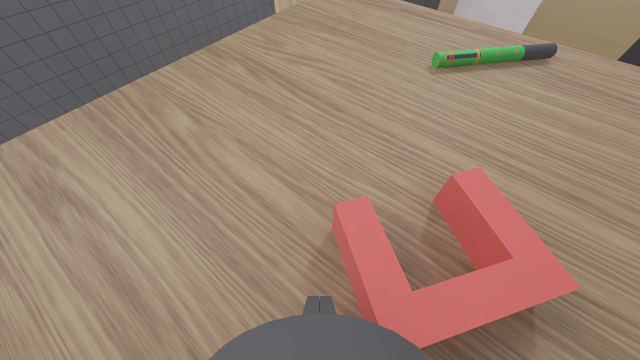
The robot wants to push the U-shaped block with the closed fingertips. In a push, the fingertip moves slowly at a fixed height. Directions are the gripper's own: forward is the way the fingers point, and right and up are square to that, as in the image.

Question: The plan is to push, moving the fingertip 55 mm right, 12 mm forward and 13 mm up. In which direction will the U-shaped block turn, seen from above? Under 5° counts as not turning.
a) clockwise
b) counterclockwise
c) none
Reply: c

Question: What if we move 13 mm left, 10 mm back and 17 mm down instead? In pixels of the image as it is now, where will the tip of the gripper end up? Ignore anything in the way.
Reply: (293, 350)
